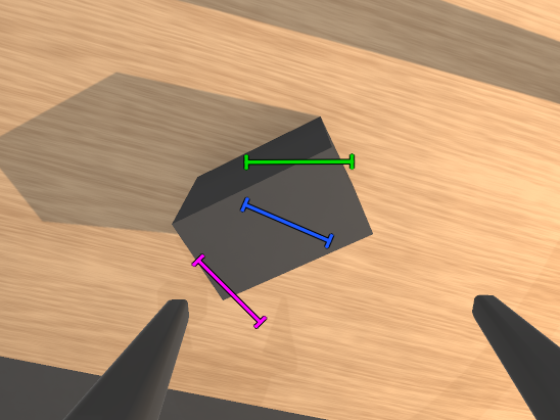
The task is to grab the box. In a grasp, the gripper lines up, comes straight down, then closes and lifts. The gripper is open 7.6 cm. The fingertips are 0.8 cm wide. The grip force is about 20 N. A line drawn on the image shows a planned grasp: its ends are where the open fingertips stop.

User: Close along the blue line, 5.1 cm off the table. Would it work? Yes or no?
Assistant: No
